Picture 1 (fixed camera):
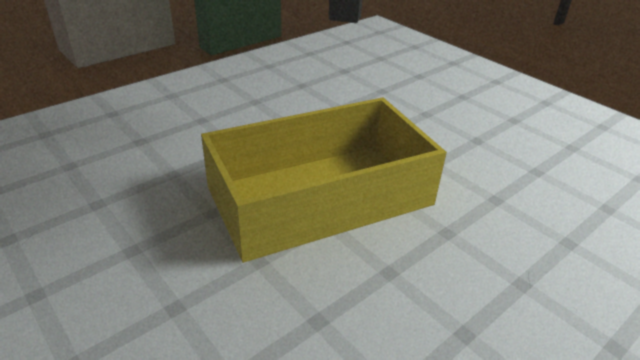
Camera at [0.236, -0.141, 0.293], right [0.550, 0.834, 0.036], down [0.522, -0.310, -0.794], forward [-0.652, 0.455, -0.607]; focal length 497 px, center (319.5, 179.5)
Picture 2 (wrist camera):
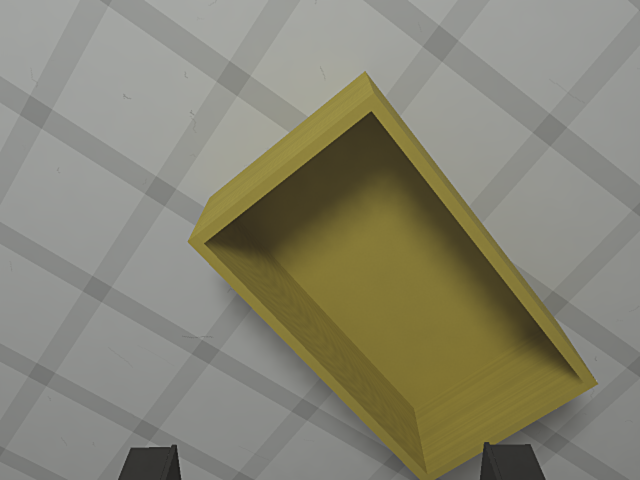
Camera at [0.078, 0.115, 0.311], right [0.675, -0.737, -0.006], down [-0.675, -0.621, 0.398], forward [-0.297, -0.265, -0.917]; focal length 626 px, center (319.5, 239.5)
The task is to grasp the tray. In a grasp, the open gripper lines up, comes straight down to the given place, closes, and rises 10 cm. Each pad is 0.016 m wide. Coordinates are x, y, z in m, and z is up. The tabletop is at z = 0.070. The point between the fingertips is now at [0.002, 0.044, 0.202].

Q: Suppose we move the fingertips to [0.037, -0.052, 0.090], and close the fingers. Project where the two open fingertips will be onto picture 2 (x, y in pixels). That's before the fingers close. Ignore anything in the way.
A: [471, 345] and [636, 343]

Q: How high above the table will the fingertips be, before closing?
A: 0.020 m

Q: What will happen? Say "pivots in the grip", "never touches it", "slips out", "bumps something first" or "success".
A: success
